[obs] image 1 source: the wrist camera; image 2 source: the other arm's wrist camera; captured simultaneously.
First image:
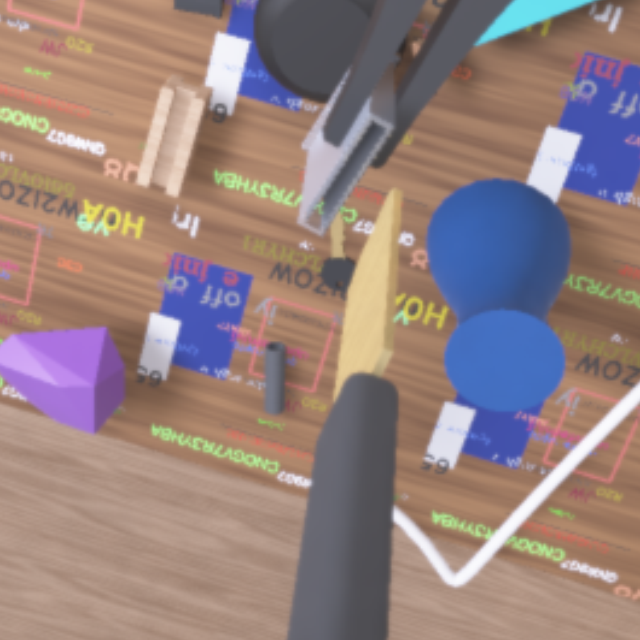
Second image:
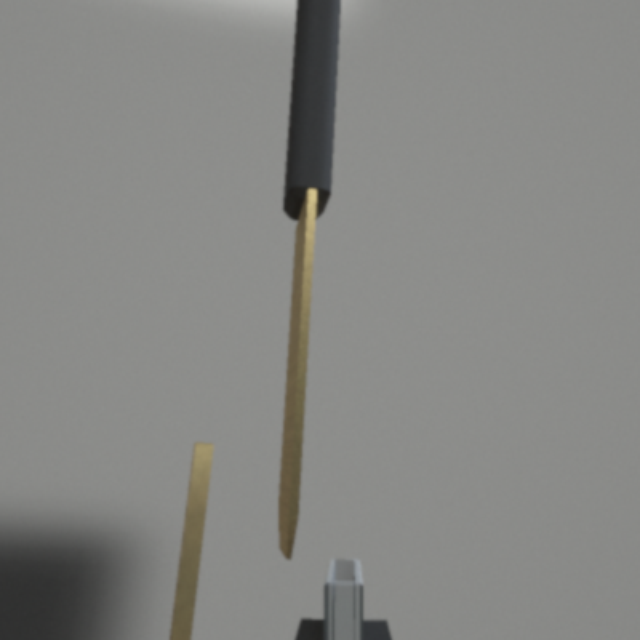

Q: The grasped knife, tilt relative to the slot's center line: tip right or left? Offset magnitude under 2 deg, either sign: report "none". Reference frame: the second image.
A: Left

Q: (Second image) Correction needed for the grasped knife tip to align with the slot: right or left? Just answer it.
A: Right

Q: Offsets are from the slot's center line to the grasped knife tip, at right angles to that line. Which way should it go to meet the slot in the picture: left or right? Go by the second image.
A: Right

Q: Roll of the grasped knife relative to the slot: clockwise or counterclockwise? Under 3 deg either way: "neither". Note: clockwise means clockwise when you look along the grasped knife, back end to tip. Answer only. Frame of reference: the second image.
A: Counterclockwise

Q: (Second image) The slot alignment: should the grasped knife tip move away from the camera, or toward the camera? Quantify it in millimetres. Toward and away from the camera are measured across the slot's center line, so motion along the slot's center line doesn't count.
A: Toward, 7 mm

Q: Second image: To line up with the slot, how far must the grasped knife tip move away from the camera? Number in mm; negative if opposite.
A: -7
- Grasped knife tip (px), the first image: [376, 225]
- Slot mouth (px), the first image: [345, 177]
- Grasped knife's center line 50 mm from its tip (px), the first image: [364, 342]
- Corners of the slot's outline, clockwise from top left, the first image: [371, 120], [387, 129], [320, 231], [305, 223]
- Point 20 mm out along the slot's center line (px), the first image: [342, 216]
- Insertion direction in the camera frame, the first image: [0.10, -0.39, 0.92]
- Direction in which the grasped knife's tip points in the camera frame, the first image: [0.14, -0.37, 0.92]
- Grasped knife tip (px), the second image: [284, 553]
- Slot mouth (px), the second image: [344, 569]
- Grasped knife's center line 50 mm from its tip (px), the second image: [299, 309]
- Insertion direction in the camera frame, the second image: [-0.01, 0.97, -0.24]
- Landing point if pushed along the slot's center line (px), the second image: [284, 564]
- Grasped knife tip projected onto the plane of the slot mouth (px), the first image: [376, 221]

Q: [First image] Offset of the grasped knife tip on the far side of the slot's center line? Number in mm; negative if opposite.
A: +11

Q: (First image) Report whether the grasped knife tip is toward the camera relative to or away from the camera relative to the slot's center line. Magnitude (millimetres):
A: Away, 11 mm
